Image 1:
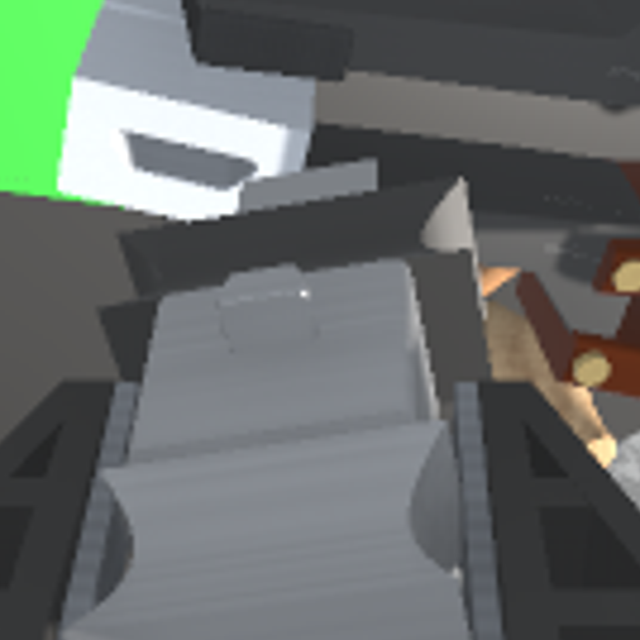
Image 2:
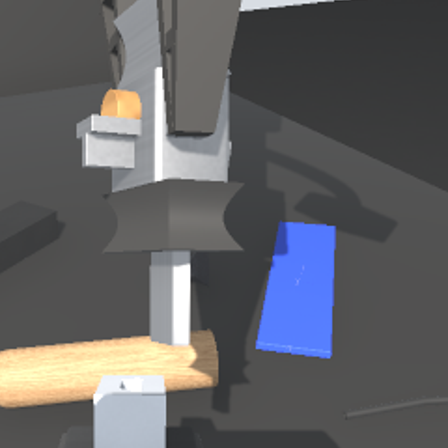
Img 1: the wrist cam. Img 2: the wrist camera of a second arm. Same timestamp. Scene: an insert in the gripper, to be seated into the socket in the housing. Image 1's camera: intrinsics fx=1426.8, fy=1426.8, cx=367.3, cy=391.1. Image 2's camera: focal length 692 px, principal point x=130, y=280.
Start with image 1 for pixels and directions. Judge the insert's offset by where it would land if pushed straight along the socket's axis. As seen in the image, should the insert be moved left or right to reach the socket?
Left
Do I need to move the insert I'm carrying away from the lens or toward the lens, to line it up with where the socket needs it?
I need to move it away from the lens.
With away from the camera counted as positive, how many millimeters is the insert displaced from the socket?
-5.6 mm
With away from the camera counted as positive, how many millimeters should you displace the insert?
5.6 mm
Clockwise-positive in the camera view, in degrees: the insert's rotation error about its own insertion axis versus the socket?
-25.5°
